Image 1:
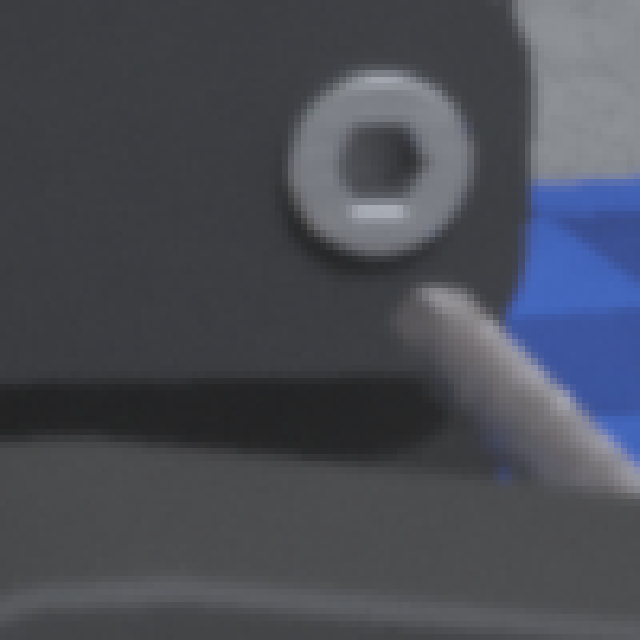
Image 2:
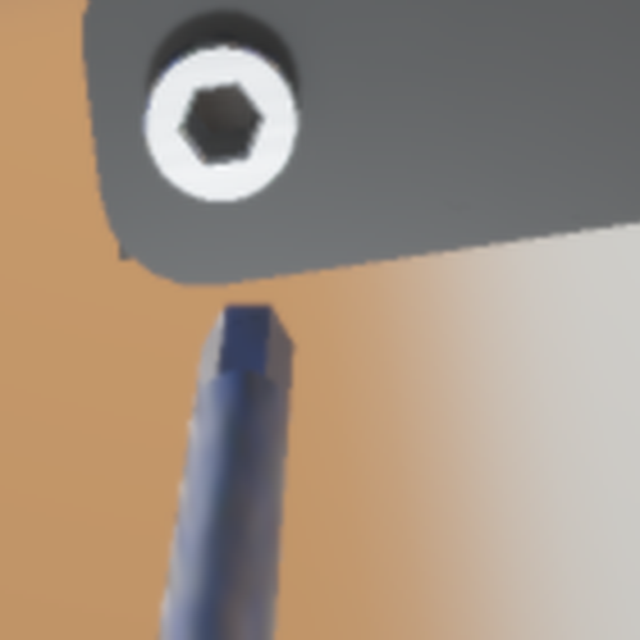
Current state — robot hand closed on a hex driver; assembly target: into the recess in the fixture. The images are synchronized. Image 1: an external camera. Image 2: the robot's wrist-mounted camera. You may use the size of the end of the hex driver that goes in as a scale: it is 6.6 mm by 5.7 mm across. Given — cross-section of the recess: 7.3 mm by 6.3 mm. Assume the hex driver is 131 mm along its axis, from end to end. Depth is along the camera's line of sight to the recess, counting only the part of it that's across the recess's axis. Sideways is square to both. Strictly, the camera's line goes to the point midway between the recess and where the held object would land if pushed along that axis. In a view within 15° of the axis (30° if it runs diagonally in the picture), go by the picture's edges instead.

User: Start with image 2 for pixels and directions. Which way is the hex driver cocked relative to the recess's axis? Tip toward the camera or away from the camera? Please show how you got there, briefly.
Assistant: Tip at (249, 341)
20 mm back along its center line: (230, 507)
If it were straight, that would be at (238, 482)
The difference has a component of 26.2 px away from the camera
At about 16.68 px/mm, that's 26.2 / 16.68 = 1.6 mm
Its rear end leans asin(1.6 / 20) = 5° that way, so its tip points toward the camera
Answer: toward
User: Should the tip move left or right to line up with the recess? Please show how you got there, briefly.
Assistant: Tip at (249, 341), recess at (221, 123)
Gap along the axis ≈ 46.2 mm
Pushed straight in, it lands at (265, 126)
Its miss has a component of 44.1 px right
Scale that way ≈ 10.59 px/mm
Offset = 44.1 / 10.59 = 4.2 mm
Answer: left
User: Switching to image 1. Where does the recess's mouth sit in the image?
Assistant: (381, 168)
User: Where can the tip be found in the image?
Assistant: (431, 325)
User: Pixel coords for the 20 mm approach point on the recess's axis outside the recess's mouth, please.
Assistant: (424, 237)
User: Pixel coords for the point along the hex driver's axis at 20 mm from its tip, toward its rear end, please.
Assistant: (490, 387)
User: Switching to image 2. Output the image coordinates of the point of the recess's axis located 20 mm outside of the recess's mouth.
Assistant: (210, 202)
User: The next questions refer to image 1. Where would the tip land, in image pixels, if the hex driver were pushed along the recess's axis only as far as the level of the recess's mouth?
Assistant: (330, 158)
